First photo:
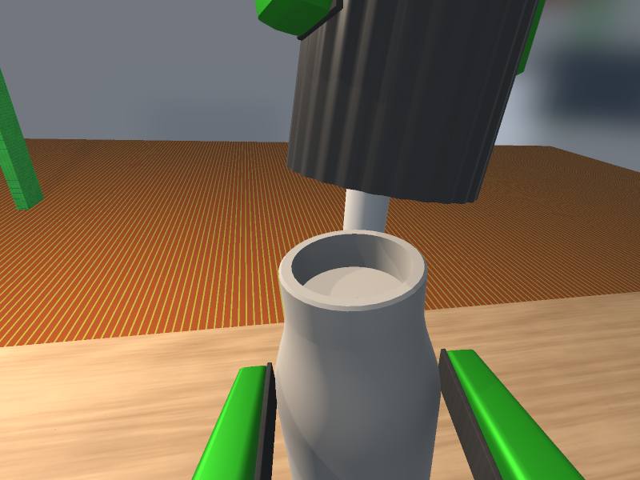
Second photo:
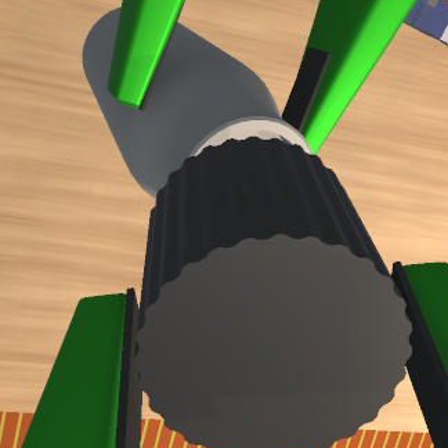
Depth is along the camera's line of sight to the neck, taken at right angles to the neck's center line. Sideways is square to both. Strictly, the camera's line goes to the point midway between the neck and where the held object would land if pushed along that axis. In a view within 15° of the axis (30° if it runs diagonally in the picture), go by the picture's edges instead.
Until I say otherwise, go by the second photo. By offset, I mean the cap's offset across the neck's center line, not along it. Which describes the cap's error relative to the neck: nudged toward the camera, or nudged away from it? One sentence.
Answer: It's nudged toward the camera.
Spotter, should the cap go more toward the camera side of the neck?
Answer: No
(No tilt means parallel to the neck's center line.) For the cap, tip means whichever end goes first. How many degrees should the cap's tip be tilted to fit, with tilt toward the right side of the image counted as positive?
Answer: -14°
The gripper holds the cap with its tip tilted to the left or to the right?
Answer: The tip is tilted to the right.
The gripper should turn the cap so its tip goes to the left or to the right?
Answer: So the tip goes to the left.
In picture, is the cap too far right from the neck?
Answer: No
